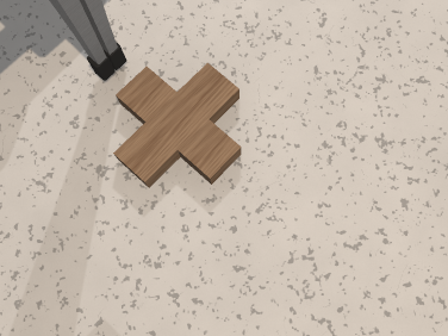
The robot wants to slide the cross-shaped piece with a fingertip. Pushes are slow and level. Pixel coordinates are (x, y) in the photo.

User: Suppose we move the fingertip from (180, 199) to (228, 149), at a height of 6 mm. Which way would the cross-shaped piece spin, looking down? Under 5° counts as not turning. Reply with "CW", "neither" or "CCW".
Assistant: CCW
